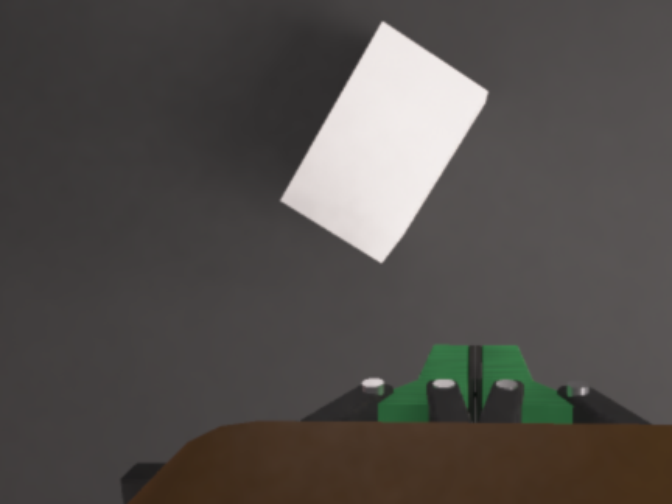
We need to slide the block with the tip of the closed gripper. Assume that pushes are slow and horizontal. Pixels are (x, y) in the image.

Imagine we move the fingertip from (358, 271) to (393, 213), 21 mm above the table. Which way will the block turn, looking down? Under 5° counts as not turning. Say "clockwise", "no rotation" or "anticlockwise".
anticlockwise

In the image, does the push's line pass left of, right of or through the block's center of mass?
Right of it

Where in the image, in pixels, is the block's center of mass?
(394, 146)

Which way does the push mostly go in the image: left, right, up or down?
up
